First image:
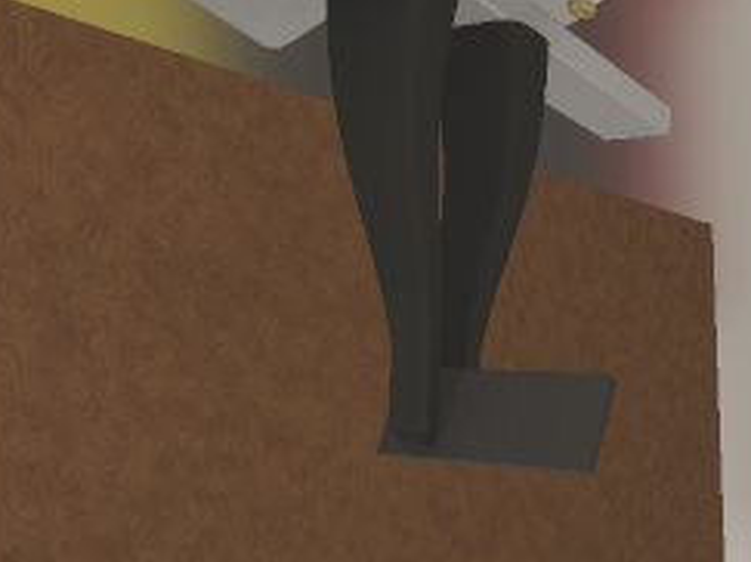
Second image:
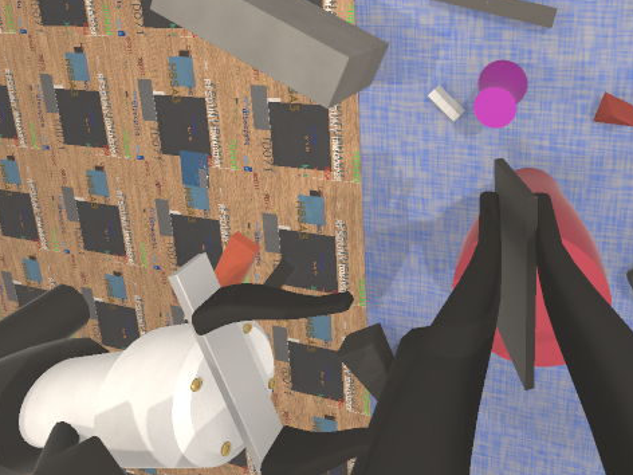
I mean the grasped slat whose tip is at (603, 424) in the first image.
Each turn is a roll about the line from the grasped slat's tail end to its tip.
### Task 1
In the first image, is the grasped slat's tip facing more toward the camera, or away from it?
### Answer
Toward
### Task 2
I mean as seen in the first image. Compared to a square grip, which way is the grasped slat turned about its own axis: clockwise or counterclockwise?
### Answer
Clockwise
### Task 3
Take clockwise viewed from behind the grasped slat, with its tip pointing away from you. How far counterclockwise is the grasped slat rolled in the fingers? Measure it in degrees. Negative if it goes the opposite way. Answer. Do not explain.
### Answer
20
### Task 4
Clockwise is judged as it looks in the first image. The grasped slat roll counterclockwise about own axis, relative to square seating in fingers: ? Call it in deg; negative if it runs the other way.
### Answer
-20
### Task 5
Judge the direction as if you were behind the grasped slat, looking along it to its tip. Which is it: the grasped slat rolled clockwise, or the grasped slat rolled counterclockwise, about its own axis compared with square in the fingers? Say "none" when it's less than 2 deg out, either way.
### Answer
Counterclockwise
